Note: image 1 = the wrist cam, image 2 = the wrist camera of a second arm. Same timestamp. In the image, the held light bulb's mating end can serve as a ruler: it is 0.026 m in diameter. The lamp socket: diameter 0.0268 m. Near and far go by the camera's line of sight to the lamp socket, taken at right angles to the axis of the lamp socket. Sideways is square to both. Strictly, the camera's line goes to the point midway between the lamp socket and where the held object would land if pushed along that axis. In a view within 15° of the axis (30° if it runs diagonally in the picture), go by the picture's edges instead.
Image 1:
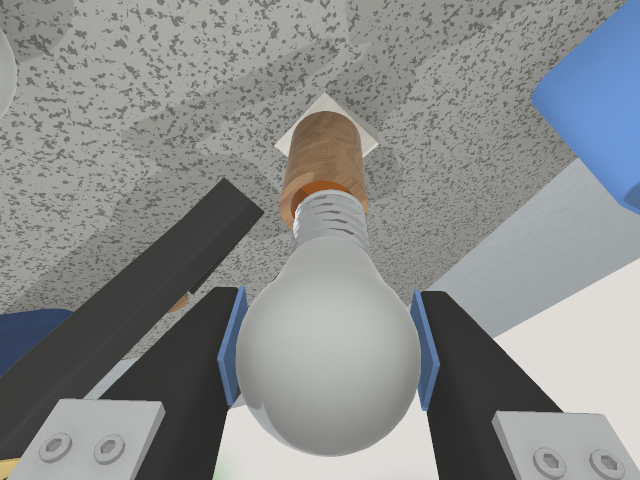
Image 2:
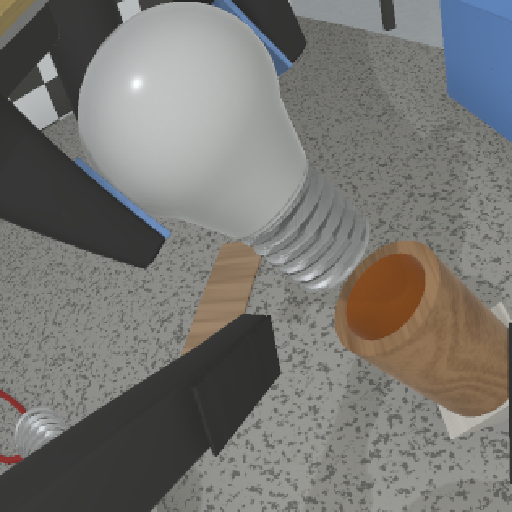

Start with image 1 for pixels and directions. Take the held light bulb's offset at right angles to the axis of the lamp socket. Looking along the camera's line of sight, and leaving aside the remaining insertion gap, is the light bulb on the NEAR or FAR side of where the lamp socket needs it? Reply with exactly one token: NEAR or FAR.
NEAR

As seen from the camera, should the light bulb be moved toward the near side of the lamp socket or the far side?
far

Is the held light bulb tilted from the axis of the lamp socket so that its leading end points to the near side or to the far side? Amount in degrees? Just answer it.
0 degrees
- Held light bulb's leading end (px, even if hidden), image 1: [330, 217]
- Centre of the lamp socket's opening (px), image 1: [323, 208]
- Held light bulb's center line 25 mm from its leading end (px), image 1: [329, 267]
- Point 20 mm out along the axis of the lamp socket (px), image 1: [322, 242]
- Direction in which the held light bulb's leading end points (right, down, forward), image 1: [0.04, -0.66, 0.75]
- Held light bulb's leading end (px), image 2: [334, 252]
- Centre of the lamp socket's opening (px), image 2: [383, 295]
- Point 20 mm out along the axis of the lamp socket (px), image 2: [336, 255]
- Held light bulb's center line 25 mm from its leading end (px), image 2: [268, 194]
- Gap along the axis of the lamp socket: 16 mm
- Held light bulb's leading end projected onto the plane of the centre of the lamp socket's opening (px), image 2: [369, 282]
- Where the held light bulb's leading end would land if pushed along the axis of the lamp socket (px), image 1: [331, 193]

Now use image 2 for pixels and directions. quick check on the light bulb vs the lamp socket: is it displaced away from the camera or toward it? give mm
away from the camera, 8 mm
